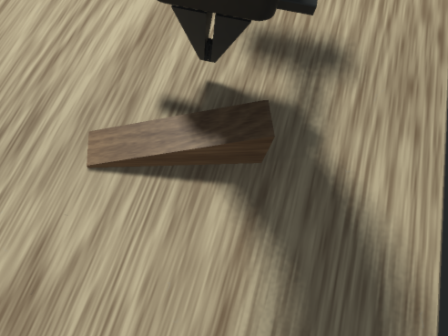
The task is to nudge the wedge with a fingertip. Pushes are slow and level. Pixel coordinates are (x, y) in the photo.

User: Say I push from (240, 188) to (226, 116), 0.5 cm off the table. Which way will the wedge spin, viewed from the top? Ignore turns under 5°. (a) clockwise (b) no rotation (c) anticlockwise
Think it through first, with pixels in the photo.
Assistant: In the photo, it goes mostly up.
The center of mass is at (198, 138). Projected to the push's height, it's at (197, 143).
The push's line passes right of the center of mass.
Pushing up, right of the center of mass, turns it counterclockwise.
Answer: c
